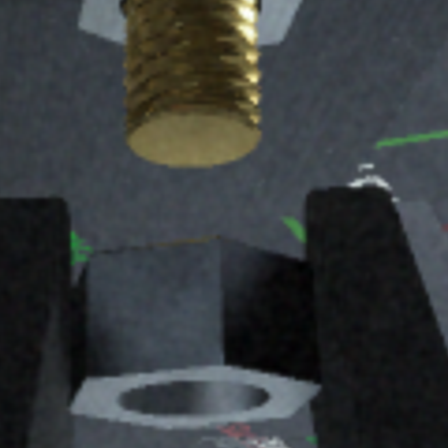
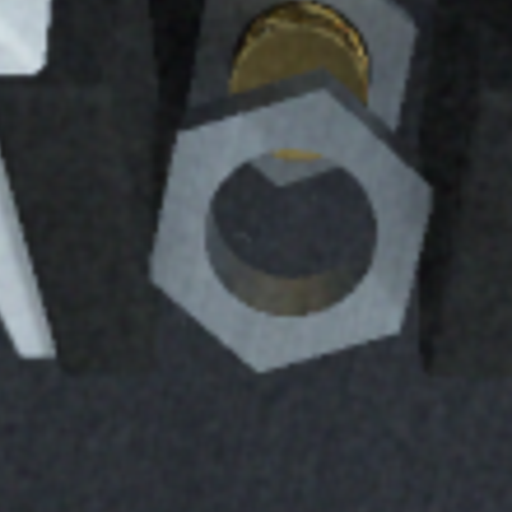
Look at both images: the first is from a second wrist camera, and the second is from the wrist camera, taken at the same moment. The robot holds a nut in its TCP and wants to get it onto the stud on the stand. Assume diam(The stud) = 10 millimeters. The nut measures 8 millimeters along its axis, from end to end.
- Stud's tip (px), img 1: [192, 141]
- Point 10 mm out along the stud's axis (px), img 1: [194, 279]
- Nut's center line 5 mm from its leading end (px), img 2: [291, 220]
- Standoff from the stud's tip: 7.9 mm
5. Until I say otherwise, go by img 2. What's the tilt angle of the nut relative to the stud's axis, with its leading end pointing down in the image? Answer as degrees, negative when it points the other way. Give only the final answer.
-1
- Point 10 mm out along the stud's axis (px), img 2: [296, 120]
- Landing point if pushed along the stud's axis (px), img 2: [294, 175]
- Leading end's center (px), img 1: [191, 277]
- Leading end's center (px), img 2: [292, 201]
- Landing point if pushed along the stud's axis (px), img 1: [190, 173]
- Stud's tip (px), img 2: [298, 94]
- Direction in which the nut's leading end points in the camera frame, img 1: [-0.03, -0.86, 0.51]
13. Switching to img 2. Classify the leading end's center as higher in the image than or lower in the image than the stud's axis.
Lower
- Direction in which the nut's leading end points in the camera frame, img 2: [-0.01, -0.28, 0.96]
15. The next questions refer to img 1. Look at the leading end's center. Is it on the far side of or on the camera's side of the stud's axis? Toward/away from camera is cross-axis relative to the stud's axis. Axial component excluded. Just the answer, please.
Far side
